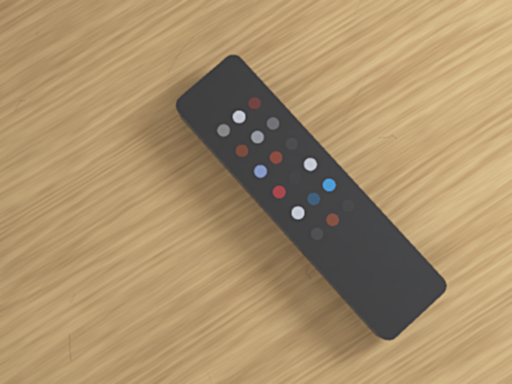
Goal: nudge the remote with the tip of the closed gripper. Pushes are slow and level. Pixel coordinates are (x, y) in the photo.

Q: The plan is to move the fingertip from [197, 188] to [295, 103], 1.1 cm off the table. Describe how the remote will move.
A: It slides, and turns clockwise by about 30° (seen from above).
